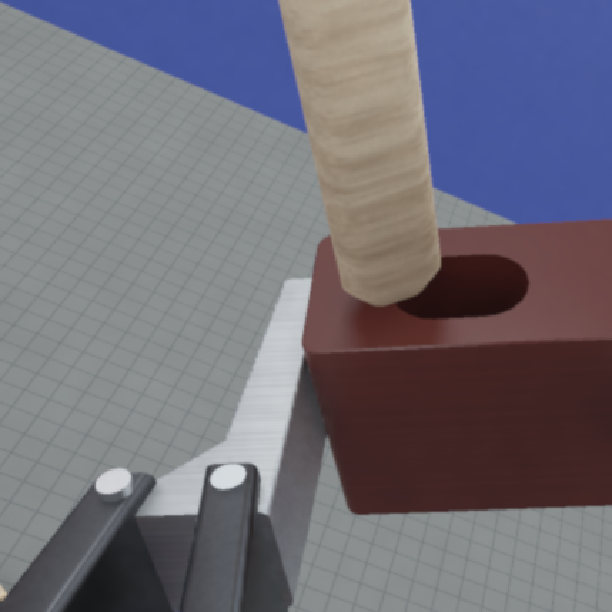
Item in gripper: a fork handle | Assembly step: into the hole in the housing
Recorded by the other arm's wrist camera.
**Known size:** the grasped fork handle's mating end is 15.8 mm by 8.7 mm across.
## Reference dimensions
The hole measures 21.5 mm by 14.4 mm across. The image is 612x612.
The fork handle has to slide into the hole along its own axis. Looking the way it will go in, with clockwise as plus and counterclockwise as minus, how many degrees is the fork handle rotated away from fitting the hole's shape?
-23°

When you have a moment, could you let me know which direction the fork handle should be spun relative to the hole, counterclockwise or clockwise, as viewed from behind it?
Clockwise

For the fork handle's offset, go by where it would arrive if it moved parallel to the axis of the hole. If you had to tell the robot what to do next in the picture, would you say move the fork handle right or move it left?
I'd say move it right.

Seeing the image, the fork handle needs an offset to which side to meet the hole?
The right
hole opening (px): [459, 285]
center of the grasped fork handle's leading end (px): [394, 290]
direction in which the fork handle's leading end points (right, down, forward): [0.08, 0.68, 0.73]
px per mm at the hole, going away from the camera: 4.3

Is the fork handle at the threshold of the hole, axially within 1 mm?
yes
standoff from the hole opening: 0.1 mm
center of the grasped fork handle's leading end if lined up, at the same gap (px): [459, 285]
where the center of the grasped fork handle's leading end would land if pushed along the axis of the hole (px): [394, 291]
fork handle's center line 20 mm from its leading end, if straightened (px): [376, 185]
